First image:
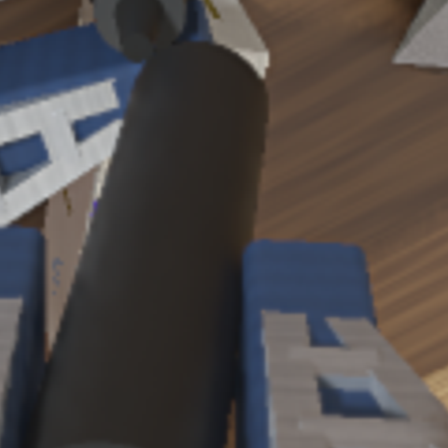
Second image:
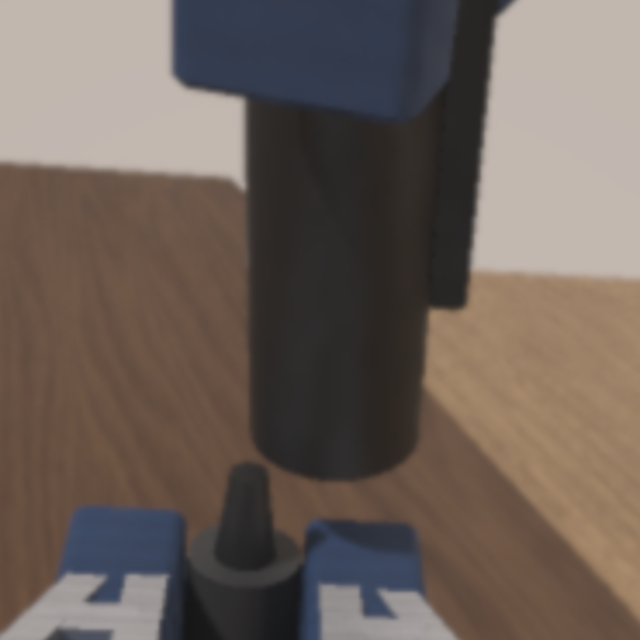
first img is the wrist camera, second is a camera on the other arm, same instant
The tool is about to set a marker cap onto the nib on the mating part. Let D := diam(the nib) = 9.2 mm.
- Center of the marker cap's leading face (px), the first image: (200, 104)
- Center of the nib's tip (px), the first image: (137, 48)
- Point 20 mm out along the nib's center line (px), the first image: (128, 165)
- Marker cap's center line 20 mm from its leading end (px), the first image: (175, 218)
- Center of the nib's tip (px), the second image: (249, 472)
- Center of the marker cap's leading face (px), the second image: (334, 433)
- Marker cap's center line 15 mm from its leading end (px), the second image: (340, 245)
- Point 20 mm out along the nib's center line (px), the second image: (264, 197)
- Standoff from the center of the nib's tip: 1.2 mm
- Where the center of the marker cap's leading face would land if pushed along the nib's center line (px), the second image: (333, 446)
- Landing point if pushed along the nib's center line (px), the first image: (200, 98)
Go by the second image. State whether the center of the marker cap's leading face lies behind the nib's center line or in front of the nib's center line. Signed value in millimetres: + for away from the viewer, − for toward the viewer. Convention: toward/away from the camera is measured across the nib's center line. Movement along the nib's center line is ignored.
4.3
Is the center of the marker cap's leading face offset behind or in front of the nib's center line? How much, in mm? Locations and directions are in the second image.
4.3 mm behind
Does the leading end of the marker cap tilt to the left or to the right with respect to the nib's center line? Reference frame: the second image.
Right
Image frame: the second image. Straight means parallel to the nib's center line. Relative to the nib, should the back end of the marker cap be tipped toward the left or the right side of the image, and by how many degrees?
Toward the right side, 3 degrees
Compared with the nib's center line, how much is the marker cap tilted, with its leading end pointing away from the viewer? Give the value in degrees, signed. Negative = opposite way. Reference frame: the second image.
5
